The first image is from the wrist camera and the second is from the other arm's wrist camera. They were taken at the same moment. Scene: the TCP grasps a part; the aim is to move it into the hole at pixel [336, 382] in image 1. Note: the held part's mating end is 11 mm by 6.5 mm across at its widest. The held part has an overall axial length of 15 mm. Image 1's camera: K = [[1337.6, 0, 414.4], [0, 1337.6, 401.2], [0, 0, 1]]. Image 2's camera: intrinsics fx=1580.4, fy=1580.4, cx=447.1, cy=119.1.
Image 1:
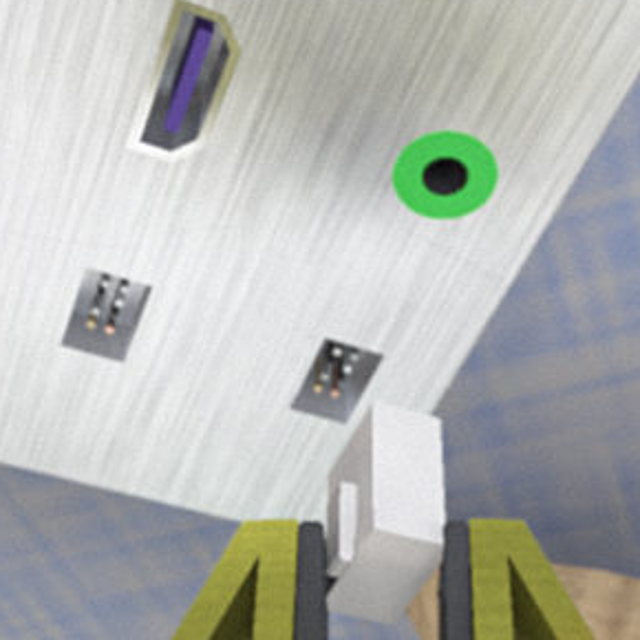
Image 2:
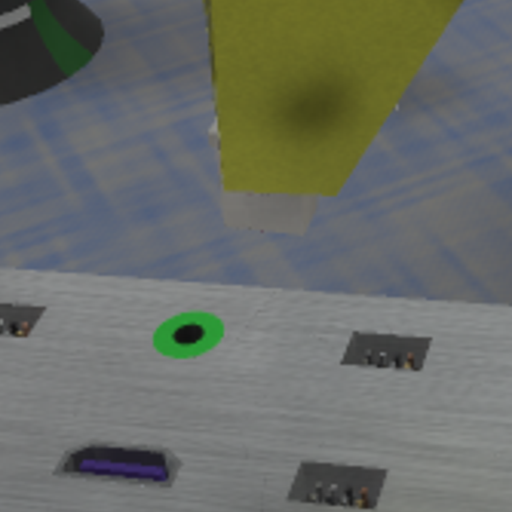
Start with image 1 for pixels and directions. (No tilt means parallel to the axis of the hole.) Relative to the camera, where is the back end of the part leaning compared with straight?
Away from the camera
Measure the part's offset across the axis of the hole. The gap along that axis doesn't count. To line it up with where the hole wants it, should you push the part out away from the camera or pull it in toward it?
Push out
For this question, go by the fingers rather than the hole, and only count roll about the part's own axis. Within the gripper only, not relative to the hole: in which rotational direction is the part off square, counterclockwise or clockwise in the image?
Clockwise
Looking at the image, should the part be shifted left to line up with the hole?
Yes
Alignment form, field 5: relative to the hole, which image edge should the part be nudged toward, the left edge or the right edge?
Left edge
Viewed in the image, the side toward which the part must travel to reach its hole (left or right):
Left
